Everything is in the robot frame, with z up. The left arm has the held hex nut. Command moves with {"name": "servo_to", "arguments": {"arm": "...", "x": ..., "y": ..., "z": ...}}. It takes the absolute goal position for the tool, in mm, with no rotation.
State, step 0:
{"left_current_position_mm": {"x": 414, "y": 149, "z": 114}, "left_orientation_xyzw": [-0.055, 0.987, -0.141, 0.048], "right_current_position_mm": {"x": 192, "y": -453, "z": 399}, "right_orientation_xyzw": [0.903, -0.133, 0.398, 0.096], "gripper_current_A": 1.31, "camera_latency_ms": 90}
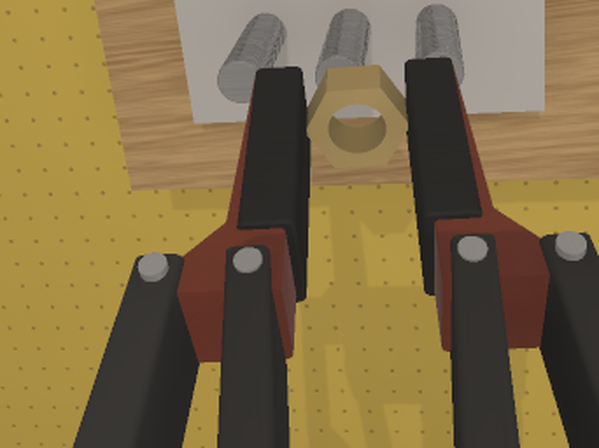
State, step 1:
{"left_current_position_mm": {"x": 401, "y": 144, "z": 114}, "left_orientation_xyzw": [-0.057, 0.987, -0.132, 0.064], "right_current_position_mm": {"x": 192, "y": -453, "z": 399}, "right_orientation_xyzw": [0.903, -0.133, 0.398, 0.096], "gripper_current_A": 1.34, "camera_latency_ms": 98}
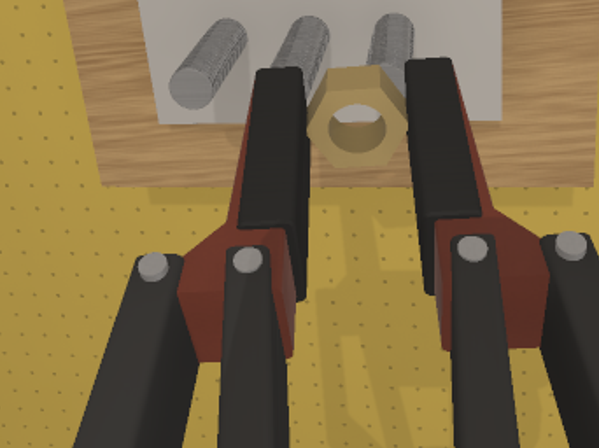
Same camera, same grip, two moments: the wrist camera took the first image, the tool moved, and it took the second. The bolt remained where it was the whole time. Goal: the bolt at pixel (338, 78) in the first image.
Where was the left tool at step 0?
{"x": 414, "y": 149, "z": 114}
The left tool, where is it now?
{"x": 401, "y": 144, "z": 114}
